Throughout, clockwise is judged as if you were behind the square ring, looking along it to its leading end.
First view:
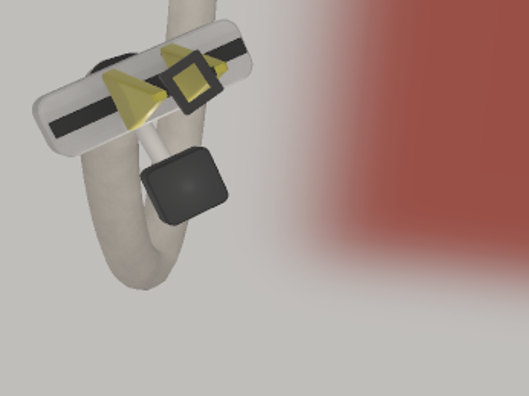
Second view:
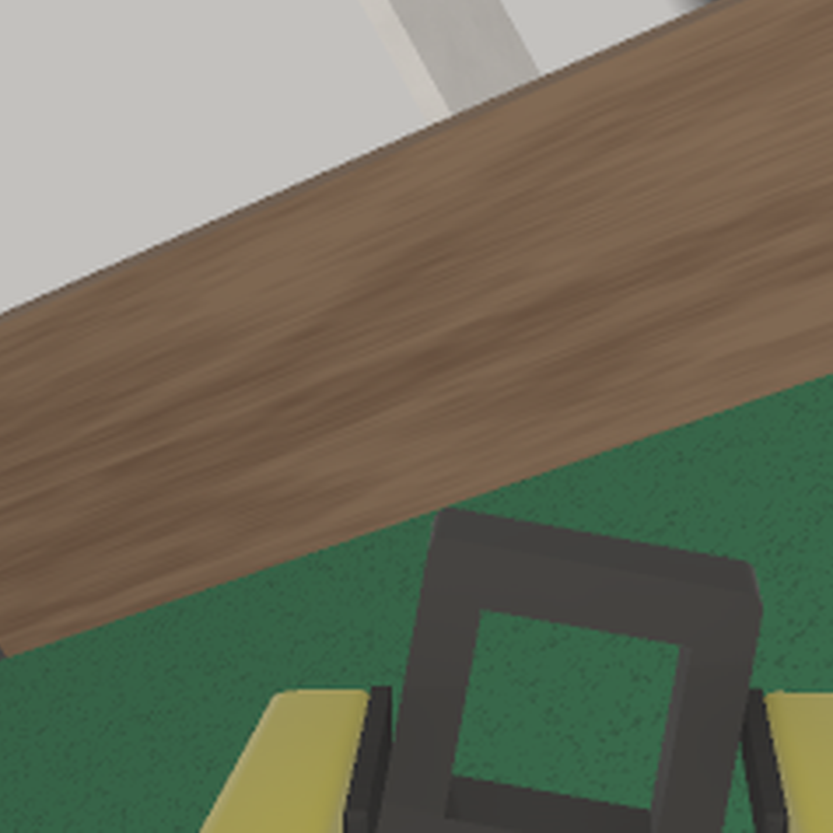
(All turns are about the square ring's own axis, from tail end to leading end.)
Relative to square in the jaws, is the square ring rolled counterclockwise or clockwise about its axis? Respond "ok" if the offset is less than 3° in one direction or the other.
Clockwise

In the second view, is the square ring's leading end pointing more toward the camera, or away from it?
Away

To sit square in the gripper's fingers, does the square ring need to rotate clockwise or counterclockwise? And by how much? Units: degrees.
Counterclockwise, 9.9°
